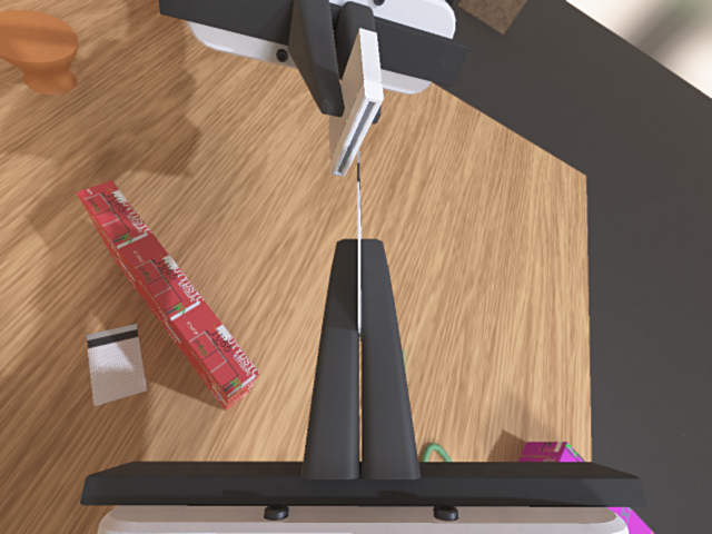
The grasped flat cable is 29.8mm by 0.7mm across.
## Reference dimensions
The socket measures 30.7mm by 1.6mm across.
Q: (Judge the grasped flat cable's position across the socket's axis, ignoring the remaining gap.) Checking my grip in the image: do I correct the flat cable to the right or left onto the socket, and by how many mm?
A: Left, 1.1 mm
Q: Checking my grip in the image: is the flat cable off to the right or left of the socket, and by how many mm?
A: Right, 1.1 mm
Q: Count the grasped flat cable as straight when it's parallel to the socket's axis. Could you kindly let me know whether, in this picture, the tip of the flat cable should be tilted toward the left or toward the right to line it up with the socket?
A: The tip should be tilted toward the left.
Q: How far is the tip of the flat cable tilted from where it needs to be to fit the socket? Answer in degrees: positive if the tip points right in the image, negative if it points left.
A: +3°
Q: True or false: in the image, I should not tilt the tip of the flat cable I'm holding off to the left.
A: False
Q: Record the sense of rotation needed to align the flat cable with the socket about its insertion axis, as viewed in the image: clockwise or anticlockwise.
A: clockwise
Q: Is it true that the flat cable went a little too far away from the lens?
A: Yes
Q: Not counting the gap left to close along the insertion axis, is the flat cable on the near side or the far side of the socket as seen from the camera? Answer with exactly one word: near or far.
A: far
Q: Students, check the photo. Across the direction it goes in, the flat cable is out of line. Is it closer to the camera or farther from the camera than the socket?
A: Farther
